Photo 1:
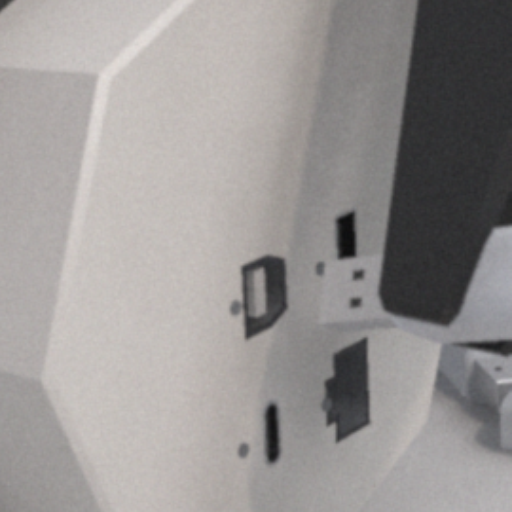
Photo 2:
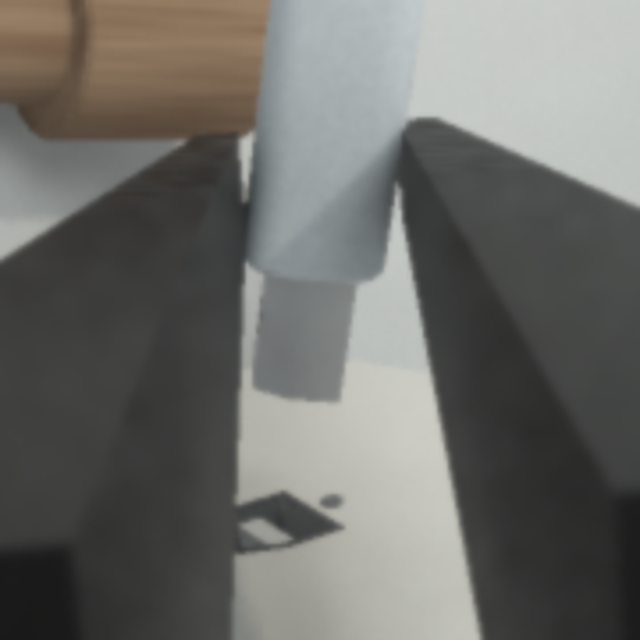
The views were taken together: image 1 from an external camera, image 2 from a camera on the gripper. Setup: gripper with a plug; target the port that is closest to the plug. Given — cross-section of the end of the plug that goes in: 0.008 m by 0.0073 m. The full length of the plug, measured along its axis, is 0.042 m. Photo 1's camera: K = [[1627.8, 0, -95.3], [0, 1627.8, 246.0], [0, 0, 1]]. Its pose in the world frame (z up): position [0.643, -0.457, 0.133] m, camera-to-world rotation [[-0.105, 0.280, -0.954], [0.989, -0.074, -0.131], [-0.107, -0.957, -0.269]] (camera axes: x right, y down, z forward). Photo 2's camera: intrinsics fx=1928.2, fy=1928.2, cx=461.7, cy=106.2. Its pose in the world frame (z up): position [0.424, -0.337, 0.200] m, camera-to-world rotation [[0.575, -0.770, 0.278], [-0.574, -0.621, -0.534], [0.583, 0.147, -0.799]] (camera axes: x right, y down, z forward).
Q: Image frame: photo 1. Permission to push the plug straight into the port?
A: Not yet. Tilt the plug's back end 12° down in the image and 9° away from the camera, pivoting on its tip. Roll it 31° counterclockwise, as seen from its back end. Move the plug 1 mm down in the image and 3 mm away from the camera. Then guide it straight in.
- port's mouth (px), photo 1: (264, 293)
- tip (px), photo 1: (339, 299)
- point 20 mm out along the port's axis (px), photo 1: (398, 317)
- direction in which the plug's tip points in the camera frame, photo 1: [-0.58, 0.10, 0.81]
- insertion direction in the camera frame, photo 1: [-0.67, -0.13, 0.73]
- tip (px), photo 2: (295, 376)
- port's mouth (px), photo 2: (266, 524)
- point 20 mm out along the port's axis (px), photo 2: (251, 302)
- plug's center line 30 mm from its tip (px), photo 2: (339, 47)
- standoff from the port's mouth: 13 mm
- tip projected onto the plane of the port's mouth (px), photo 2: (305, 523)
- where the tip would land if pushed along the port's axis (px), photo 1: (252, 284)
